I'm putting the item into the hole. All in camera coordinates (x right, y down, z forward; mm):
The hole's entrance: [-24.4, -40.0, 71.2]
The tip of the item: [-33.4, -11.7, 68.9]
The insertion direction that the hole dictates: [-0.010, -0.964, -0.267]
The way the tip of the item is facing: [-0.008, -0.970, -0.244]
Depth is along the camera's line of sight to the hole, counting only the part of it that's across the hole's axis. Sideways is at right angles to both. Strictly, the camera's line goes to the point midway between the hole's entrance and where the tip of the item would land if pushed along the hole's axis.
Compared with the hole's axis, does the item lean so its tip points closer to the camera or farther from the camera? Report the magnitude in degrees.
1° farther

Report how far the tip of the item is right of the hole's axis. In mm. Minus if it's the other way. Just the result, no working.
-12

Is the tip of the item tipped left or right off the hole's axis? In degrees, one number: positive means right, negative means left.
+1

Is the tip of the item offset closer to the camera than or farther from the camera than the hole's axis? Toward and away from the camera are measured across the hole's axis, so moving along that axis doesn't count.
closer
